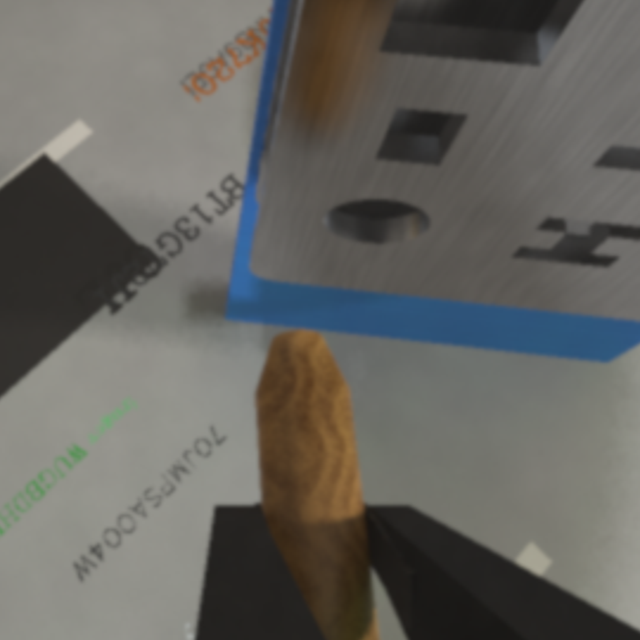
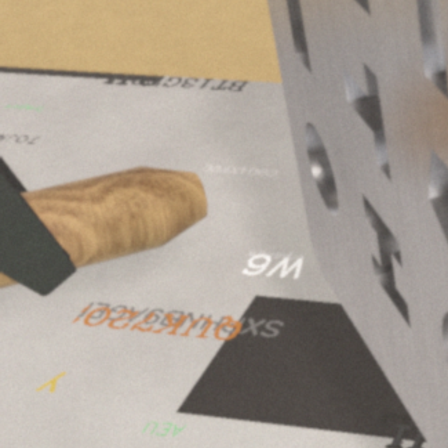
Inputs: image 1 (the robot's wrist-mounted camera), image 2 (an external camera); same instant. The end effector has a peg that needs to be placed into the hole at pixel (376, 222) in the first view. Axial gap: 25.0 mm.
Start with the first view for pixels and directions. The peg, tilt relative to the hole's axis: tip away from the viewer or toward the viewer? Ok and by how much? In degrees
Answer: 5° away
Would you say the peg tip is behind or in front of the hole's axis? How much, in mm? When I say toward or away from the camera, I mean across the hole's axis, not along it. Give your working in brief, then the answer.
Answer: The first view: tip at (297, 340), hole at (376, 222)
The second view: tip at (198, 194), hole at (321, 168)
Let g be the gap along the axis, d the offset away from the first view's camera, and s the offset to the right in the first view
s ≈ -14.8 mm
In the first view it looks 23.9 mm out along the axis: 0.9 g + 0.43 d + 0.02 s = 23.9
In the second view it looks -1.9 mm across the axis (down is positive): 0.93 d + 0.37 s = -1.9
Solving: g = 25.0 mm, d = 3.8 mm
=> 3.8 mm behind
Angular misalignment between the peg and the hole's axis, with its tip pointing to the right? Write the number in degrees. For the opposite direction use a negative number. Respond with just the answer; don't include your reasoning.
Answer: -8
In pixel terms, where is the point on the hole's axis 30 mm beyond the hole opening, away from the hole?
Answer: (373, 365)
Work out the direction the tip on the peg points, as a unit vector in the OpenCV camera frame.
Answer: [0.00, -0.85, 0.53]
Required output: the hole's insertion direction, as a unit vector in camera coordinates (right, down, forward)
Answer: [0.12, -0.90, 0.42]
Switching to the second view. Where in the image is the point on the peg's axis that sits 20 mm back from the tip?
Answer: (109, 216)
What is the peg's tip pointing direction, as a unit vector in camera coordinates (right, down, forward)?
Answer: [0.83, -0.24, 0.51]
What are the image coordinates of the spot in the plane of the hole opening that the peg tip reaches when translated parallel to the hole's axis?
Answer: (306, 164)
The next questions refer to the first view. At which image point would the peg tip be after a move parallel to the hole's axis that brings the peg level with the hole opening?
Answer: (303, 227)
